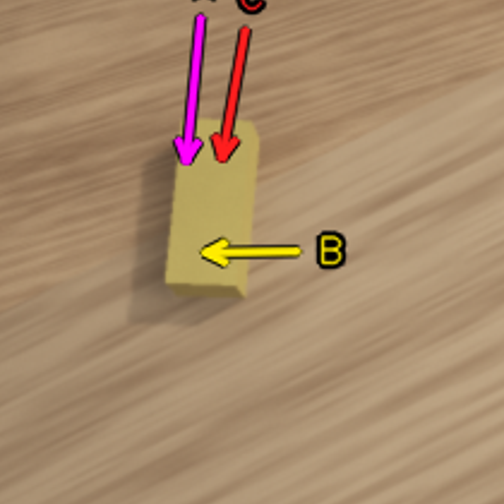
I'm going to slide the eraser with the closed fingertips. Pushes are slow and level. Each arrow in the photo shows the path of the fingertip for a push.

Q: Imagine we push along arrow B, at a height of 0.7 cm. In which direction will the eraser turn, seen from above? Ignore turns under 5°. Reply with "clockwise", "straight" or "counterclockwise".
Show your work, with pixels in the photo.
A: The push goes from (297, 251) to (205, 252).
In the photo, it goes mostly left.
The center of mass is at (213, 208).
The push's line passes below the center of mass.
Pushing left, below the center of mass, turns it clockwise.
Answer: clockwise
